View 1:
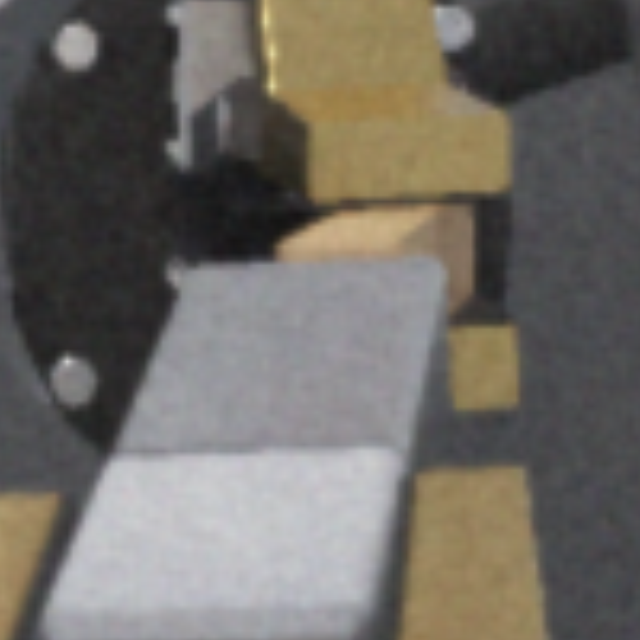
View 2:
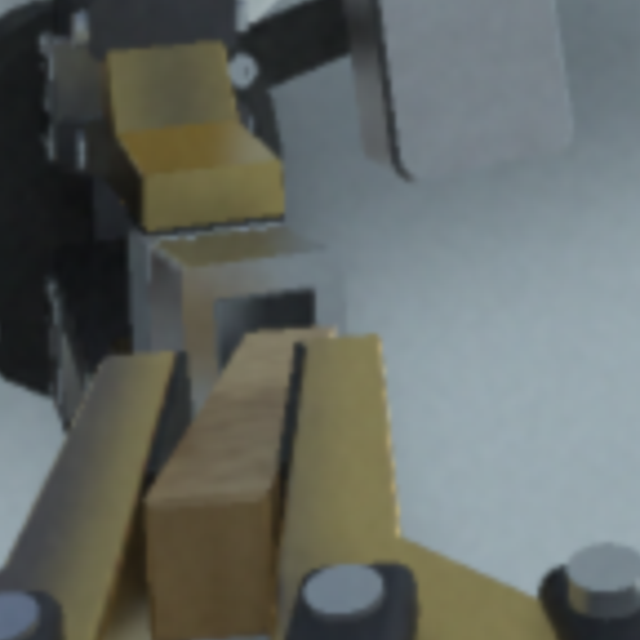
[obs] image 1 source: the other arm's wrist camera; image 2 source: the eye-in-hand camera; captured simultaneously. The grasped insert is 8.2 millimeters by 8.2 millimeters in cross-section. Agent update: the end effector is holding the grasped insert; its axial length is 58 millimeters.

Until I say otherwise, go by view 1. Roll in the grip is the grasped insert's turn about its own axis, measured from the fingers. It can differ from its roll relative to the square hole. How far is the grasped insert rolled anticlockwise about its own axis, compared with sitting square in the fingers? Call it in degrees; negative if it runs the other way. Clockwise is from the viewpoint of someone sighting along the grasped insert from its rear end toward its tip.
0
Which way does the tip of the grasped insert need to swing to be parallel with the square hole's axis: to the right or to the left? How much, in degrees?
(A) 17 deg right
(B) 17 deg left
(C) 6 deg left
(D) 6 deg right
D
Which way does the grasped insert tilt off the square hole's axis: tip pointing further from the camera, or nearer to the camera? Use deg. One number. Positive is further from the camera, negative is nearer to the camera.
-17
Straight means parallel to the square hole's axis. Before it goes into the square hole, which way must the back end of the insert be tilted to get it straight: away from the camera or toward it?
The back end must be tilted 17° toward the camera.
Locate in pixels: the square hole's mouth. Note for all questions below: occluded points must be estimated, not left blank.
(321, 394)
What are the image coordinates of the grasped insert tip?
(339, 308)
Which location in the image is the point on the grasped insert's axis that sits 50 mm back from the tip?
(417, 247)
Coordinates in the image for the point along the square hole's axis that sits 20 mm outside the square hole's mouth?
(358, 263)
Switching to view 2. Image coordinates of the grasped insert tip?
(294, 376)
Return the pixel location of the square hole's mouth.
(267, 349)
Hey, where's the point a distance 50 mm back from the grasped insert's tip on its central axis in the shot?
(225, 533)
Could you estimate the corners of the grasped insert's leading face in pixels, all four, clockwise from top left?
(253, 337), (330, 330), (336, 417), (258, 423)
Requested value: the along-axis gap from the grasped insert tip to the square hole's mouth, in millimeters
12.7 mm
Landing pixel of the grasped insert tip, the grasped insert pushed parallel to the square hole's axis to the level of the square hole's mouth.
(267, 354)
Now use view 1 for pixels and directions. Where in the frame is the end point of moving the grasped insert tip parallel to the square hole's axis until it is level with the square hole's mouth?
(314, 394)
